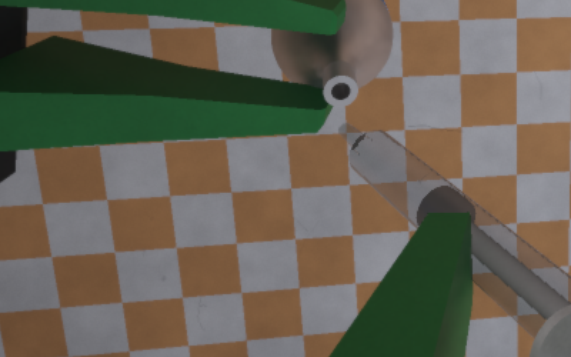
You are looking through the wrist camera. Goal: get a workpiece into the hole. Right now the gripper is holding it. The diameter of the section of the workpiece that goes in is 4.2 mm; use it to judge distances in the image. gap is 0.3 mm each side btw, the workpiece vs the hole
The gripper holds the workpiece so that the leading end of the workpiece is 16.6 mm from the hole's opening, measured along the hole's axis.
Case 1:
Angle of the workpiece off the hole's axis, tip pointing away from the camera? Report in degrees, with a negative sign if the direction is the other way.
-3
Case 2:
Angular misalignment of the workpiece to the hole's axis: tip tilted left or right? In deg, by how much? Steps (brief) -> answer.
Tip at (344, 129)
50 mm back along its center line: (458, 226)
If it were straight, that would be at (359, 250)
The difference has a component of 102.6 px right
At about 5.71 px/mm, that's 102.6 / 5.71 = 18.0 mm
Its tail end leans asin(18.0 / 50) = 21° that way, so its tip points left
Answer: 21 deg left
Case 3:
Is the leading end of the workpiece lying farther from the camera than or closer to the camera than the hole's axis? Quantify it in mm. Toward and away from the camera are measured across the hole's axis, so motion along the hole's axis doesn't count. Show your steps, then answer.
Tip at (344, 129), hole at (340, 91)
Gap along the axis ≈ 16.6 mm
Pushed straight in, it lands at (341, 103)
Its miss has a component of 11.8 px farther from the camera
Scale that way ≈ 3.52 px/mm
Offset = 11.8 / 3.52 = 3.4 mm
Answer: 3.4 mm farther
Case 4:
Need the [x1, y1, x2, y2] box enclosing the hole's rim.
[331, 82, 350, 99]
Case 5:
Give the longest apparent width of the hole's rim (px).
19
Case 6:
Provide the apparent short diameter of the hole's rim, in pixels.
17
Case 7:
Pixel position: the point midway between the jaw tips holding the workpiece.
(547, 253)
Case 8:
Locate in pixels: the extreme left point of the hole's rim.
(331, 92)
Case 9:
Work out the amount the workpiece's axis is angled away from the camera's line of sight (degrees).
34
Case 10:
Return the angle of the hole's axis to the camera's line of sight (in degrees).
22
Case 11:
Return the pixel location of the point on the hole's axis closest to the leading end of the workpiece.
(344, 116)
